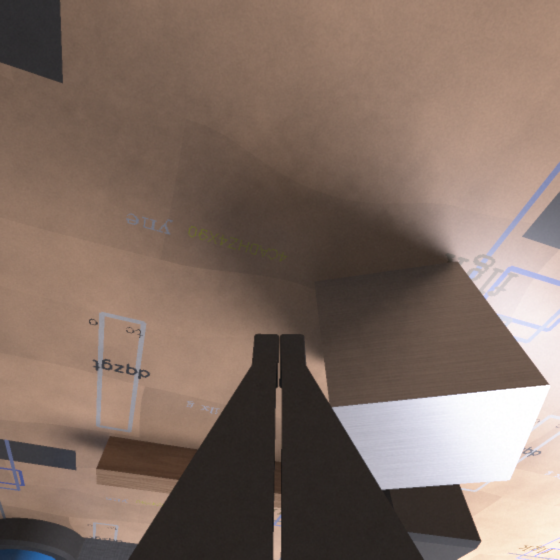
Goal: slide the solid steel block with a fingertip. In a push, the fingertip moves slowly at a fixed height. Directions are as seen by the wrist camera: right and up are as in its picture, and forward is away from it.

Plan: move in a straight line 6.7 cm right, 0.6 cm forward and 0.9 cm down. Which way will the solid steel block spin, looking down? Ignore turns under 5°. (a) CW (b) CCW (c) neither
a
